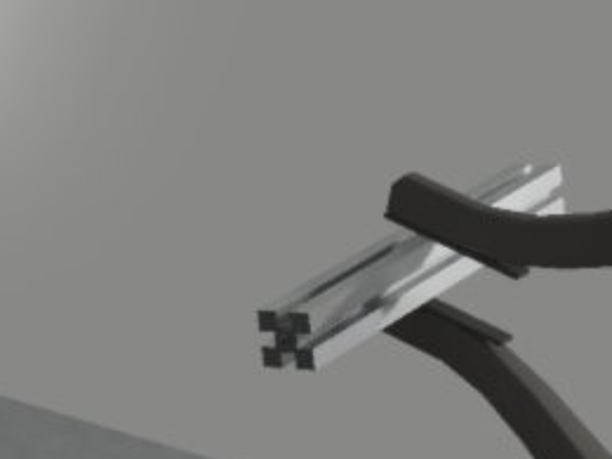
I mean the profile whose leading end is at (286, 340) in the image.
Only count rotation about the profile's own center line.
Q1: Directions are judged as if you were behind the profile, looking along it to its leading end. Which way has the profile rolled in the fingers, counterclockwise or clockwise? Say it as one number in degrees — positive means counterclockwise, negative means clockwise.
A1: -19.9
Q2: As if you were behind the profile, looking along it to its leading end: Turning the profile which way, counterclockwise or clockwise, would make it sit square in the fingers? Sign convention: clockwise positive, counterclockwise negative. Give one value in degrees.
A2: -19.9
